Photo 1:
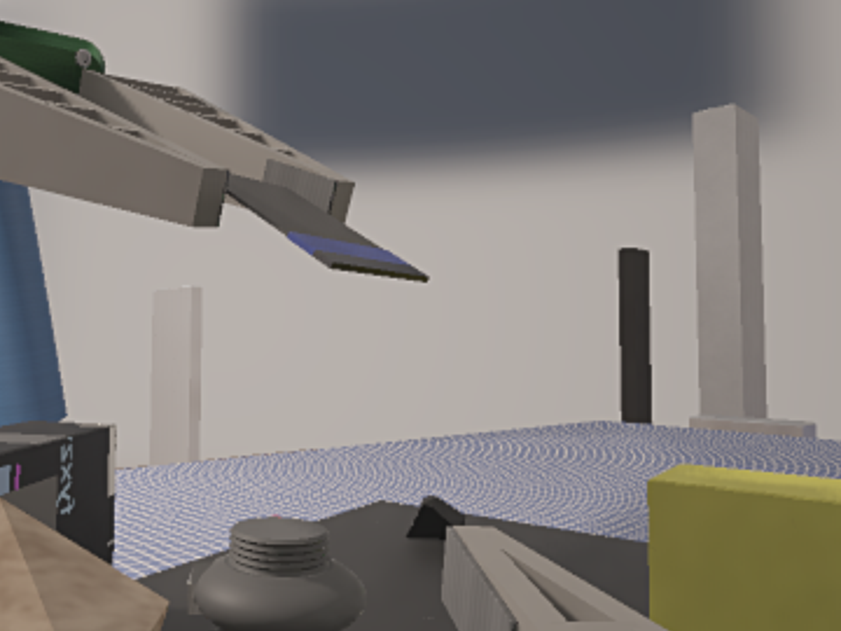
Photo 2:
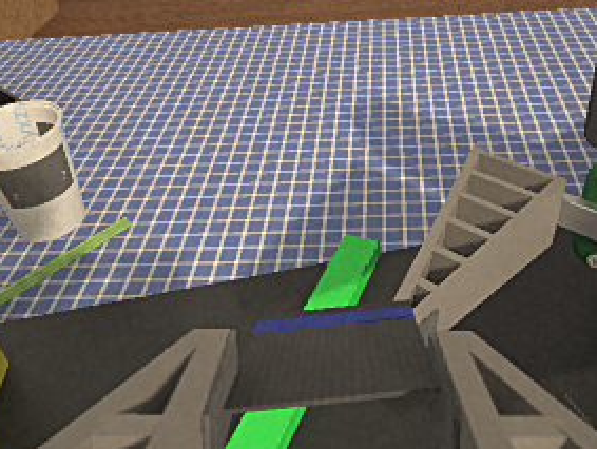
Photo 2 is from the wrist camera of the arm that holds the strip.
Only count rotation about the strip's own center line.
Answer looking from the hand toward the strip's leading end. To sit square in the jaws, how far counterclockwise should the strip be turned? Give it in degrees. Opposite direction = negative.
-7
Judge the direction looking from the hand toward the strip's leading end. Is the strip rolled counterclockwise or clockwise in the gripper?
counterclockwise
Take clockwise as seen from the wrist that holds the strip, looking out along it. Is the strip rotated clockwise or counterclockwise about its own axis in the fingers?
counterclockwise
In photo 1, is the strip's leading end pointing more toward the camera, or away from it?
toward
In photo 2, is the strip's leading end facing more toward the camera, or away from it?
away
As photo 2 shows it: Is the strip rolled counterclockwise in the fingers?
yes
